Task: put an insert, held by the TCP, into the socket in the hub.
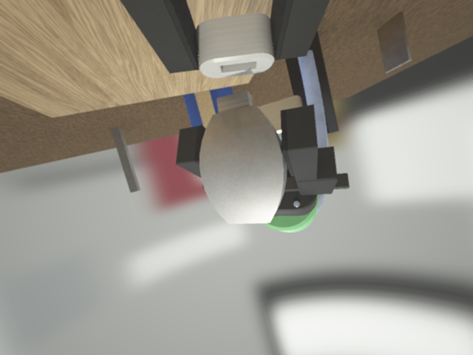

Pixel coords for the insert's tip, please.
(233, 96)
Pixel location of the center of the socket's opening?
(238, 68)
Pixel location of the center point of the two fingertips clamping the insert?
(237, 136)
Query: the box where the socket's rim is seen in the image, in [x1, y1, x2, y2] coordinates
[220, 61, 256, 73]
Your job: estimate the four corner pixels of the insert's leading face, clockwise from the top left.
(217, 97), (246, 90), (250, 94), (222, 101)
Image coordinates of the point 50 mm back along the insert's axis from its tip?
(248, 206)
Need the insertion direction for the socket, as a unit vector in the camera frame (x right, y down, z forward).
[-0.10, -0.99, -0.08]
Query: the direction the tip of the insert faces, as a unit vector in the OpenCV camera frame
[-0.13, -0.99, -0.06]
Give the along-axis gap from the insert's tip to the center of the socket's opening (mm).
11.5 mm
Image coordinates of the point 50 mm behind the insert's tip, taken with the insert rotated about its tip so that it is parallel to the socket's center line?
(245, 206)
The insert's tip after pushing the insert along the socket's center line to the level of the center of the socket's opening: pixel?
(231, 69)
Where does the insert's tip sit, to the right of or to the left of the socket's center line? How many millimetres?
Left, 3.3 mm
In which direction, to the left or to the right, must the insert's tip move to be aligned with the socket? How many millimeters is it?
Right, 3.3 mm
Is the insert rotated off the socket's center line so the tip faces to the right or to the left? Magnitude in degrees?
Left, 2 degrees
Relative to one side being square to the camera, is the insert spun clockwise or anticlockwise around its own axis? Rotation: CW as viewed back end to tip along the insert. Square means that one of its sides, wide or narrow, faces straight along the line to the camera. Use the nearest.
Anticlockwise
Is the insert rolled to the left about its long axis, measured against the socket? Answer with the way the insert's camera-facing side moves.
Yes
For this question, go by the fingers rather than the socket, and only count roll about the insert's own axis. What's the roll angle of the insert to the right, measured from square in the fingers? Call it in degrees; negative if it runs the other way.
0
